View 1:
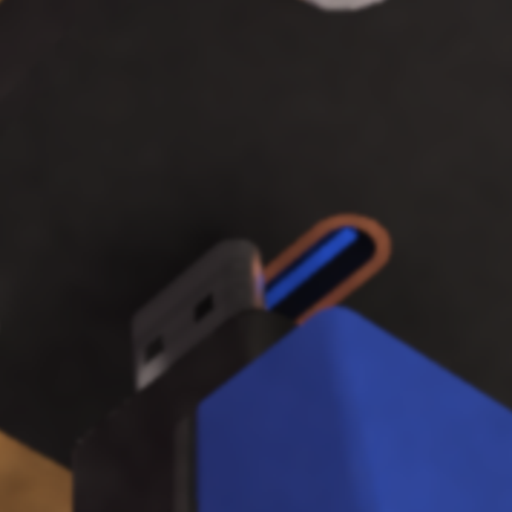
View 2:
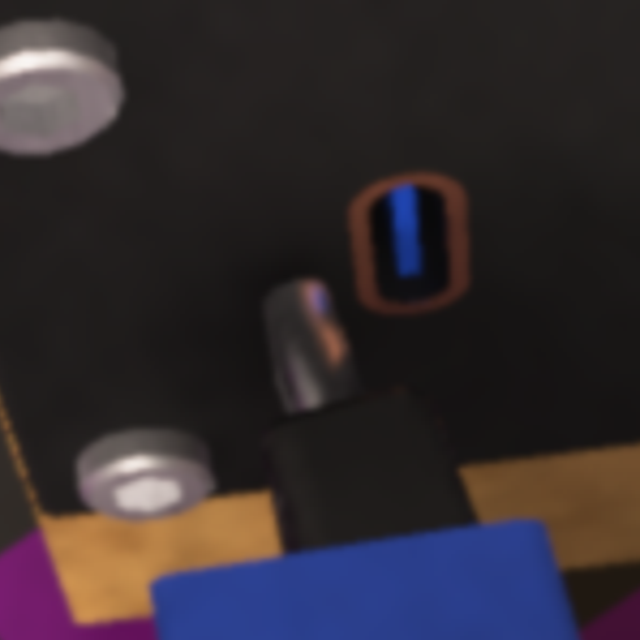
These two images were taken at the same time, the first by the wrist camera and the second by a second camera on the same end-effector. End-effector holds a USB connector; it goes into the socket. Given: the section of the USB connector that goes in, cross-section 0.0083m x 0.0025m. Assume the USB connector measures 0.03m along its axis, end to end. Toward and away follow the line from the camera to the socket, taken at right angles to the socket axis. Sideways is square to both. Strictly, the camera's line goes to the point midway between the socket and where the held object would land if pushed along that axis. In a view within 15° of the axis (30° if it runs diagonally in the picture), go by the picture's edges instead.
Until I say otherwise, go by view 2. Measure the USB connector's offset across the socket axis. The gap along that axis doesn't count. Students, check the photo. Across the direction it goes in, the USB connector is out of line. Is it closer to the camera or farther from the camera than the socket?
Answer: Farther

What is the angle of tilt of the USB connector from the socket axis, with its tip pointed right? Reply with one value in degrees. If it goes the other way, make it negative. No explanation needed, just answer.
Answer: -8

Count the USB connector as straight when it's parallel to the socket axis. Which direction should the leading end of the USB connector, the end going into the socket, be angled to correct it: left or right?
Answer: right

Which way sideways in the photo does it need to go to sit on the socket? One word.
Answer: right

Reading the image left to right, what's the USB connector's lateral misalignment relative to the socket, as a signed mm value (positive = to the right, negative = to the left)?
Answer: -4.7 mm
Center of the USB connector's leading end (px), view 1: [194, 286]
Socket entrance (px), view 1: [306, 281]
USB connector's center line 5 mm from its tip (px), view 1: [201, 366]
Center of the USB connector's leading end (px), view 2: [298, 330]
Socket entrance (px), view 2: [410, 246]
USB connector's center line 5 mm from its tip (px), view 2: [335, 435]
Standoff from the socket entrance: 1.2 mm
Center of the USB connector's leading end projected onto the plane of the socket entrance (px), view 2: [294, 304]
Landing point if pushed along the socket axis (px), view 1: [194, 269]

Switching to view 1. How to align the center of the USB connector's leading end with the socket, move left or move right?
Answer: Right
